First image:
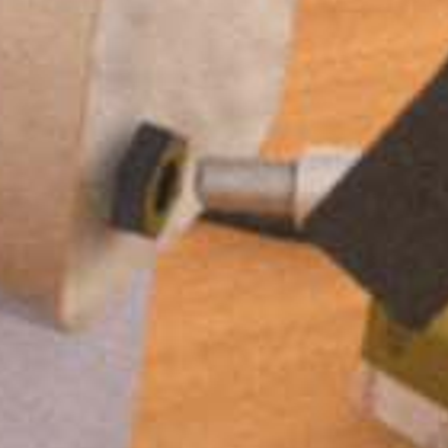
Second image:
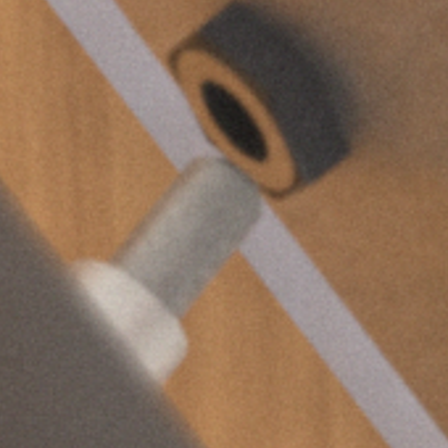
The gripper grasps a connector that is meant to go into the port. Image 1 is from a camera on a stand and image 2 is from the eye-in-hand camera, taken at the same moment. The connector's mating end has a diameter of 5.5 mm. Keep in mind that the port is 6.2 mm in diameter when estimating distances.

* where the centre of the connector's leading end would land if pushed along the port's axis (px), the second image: [263, 156]
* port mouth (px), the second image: [235, 121]
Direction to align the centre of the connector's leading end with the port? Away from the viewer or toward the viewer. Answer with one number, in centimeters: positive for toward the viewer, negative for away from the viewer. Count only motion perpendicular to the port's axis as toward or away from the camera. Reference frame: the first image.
0.23
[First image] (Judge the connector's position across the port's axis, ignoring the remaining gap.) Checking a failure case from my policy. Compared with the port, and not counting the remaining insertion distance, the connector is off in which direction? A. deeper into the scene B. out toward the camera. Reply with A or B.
A
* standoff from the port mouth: 0.25 cm
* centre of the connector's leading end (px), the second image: [233, 180]
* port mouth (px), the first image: [165, 186]
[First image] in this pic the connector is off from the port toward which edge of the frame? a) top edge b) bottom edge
a
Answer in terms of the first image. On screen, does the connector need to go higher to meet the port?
No
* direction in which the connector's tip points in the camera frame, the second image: [0.53, -0.72, 0.44]
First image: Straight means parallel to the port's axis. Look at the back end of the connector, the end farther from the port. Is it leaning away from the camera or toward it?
Away
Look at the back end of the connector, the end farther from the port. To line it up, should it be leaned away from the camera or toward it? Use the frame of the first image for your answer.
Toward it
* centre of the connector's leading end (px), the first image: [197, 180]
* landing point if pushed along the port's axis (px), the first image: [175, 174]
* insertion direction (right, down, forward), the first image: [-0.87, -0.30, 0.38]
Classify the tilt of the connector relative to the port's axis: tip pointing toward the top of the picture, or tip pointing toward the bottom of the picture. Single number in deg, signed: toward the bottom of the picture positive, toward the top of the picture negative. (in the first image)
12
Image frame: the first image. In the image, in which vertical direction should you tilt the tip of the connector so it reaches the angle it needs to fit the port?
Up
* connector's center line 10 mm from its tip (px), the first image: [292, 186]
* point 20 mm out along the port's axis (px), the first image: [345, 239]
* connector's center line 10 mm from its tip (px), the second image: [137, 298]
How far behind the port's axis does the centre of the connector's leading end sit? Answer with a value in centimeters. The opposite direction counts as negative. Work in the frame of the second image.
-0.01
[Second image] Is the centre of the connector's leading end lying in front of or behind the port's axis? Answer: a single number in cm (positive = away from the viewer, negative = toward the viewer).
-0.01
